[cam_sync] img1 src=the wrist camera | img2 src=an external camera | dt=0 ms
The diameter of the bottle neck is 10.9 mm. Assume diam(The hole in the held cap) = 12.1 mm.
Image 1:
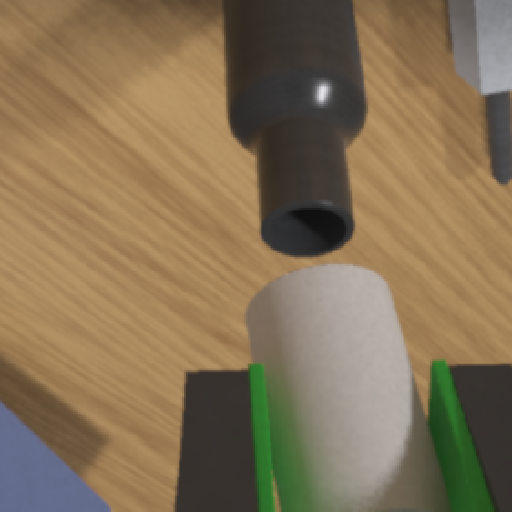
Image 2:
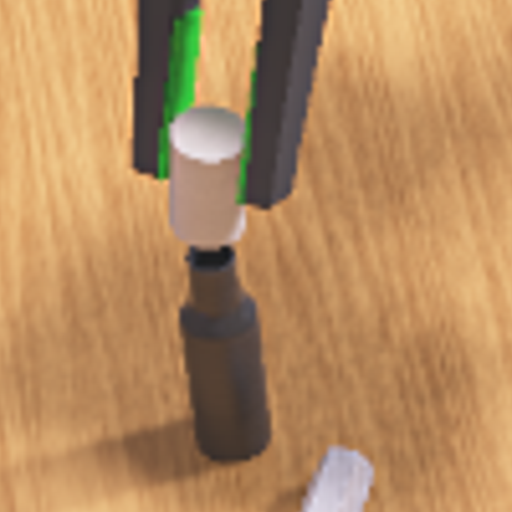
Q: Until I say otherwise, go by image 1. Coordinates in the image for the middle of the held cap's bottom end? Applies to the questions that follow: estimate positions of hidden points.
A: [317, 305]
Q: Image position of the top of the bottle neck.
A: [307, 231]
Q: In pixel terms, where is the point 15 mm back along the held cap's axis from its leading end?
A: [346, 432]
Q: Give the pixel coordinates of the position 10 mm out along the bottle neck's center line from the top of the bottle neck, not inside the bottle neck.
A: [314, 306]
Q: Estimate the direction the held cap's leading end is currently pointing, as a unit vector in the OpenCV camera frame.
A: [-0.13, -0.72, 0.68]
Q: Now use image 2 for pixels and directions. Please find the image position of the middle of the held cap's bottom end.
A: [207, 221]
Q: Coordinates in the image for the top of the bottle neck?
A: [210, 255]
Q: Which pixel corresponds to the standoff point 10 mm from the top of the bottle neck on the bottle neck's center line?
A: [206, 221]
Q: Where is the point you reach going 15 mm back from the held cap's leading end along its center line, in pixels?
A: [209, 172]
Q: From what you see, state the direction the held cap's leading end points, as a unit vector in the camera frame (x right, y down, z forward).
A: [-0.13, 0.64, 0.76]
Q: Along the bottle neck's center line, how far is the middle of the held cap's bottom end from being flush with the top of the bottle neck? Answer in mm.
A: 10 mm
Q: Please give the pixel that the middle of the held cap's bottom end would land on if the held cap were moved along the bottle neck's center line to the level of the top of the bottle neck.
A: [212, 255]
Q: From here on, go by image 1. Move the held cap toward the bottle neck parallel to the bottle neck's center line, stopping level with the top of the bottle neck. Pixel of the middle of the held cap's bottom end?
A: [310, 230]
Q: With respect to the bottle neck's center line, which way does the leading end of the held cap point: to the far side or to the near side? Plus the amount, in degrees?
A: 1 deg to the near side
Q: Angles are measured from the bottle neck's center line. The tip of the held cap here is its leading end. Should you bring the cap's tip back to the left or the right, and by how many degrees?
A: The right, 7°
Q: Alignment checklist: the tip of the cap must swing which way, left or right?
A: right
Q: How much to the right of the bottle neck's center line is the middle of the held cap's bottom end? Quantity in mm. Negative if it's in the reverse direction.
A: 0
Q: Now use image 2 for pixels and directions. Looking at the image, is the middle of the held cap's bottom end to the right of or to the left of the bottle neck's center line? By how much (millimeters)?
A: 0 mm
